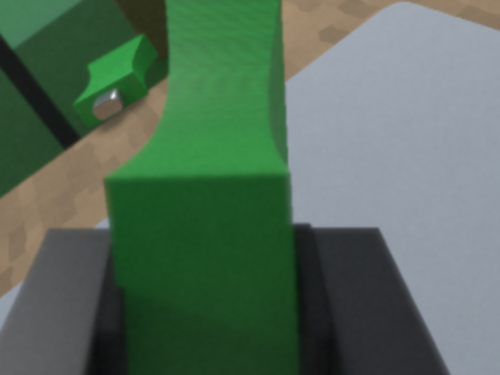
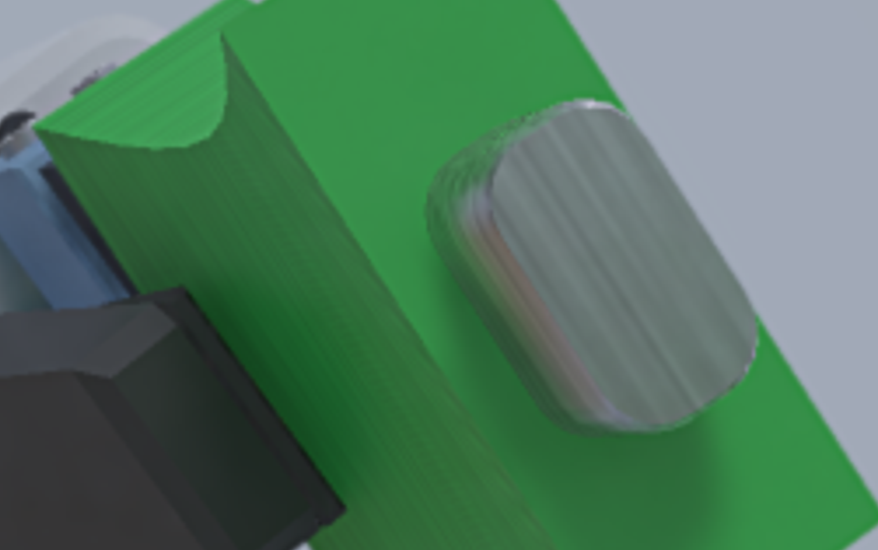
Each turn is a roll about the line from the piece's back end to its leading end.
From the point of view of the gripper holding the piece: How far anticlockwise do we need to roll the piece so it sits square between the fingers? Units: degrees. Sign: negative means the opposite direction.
-4
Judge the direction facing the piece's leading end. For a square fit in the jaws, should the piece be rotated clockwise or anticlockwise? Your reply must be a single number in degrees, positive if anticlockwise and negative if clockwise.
4
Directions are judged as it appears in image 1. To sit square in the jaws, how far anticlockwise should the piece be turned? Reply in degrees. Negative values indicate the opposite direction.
-4
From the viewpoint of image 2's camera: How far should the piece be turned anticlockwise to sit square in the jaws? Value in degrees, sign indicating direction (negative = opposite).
4
